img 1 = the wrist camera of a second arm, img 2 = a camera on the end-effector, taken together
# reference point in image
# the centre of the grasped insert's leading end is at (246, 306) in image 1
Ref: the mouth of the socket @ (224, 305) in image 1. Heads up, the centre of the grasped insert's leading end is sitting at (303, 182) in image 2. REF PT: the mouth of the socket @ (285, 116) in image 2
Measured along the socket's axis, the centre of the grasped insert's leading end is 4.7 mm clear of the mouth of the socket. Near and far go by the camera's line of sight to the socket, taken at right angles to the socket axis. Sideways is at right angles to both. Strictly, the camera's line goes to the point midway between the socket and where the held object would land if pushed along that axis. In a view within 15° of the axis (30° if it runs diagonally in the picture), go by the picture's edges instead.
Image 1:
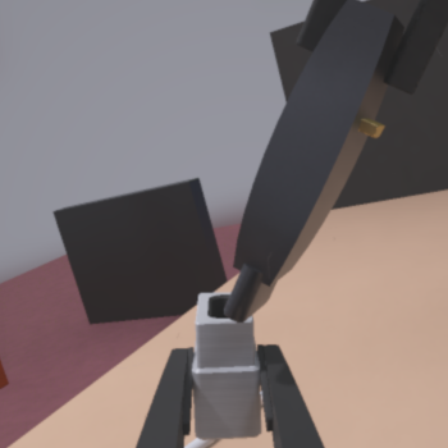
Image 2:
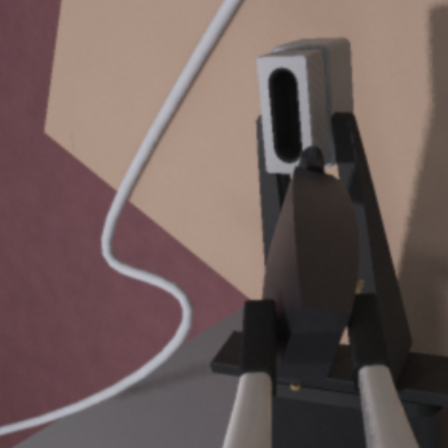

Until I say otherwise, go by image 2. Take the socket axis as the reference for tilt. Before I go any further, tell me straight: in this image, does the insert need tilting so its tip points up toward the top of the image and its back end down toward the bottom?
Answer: No
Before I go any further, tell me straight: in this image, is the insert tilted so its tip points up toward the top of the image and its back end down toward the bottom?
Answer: Yes
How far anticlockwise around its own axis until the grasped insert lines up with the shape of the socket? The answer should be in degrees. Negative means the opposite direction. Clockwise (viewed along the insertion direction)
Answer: +23
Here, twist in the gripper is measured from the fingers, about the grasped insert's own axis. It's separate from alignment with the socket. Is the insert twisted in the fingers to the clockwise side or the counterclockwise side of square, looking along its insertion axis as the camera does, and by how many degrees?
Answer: the clockwise side, 19 degrees
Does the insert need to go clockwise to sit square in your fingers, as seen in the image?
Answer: No
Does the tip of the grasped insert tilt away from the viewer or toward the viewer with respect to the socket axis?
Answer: Away
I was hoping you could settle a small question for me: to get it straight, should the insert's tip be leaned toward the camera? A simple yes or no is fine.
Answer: Yes
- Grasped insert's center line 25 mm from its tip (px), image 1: (280, 230)
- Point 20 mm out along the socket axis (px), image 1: (221, 243)
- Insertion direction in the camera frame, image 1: [0.03, 0.99, 0.17]
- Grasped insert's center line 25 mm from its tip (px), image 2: (305, 219)
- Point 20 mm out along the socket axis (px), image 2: (257, 129)
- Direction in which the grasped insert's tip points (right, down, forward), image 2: [-0.04, -0.54, 0.84]
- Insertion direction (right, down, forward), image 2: [0.38, -0.37, 0.85]
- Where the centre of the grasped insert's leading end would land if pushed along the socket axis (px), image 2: (308, 178)
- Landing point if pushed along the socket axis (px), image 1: (247, 322)
